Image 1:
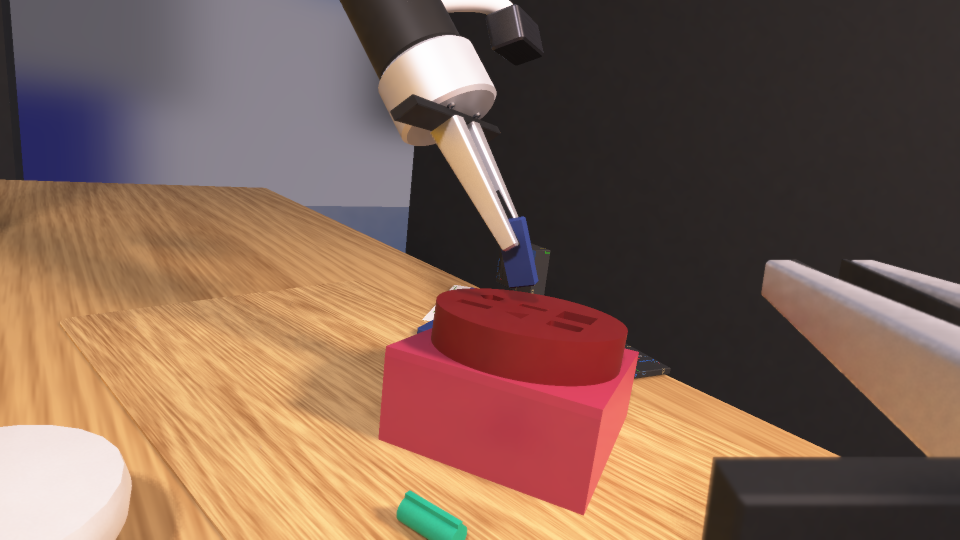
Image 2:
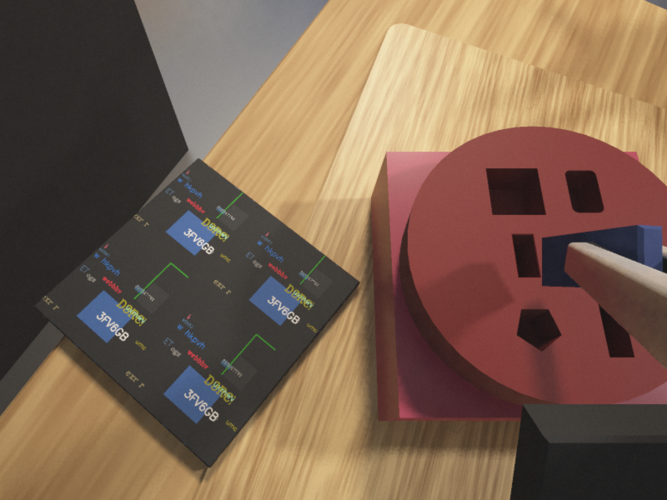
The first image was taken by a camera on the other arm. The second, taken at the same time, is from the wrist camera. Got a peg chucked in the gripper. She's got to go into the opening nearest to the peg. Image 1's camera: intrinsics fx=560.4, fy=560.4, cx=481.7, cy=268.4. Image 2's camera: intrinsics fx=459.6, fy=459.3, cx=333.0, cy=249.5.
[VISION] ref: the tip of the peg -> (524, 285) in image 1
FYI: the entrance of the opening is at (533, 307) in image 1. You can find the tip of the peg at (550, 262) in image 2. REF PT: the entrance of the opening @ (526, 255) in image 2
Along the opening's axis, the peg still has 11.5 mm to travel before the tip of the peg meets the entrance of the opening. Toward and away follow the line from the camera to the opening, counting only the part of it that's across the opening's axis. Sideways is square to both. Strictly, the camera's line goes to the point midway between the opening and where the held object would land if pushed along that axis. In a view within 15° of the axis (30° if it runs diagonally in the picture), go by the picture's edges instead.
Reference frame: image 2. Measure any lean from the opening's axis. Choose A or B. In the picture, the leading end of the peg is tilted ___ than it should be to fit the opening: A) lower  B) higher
B
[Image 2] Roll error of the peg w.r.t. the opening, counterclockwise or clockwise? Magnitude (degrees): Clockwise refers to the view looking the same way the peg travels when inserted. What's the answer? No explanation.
0 deg
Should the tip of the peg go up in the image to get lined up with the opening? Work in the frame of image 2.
yes
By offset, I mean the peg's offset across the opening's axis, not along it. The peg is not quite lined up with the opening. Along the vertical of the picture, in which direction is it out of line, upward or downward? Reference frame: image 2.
Downward
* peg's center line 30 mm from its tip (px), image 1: (513, 234)
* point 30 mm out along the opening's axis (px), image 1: (541, 255)
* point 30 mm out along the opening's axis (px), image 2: (566, 218)
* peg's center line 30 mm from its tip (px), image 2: (624, 258)
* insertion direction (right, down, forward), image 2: [0.00, 0.37, 0.93]
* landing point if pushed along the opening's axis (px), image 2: (535, 273)
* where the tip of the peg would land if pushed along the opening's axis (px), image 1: (520, 305)
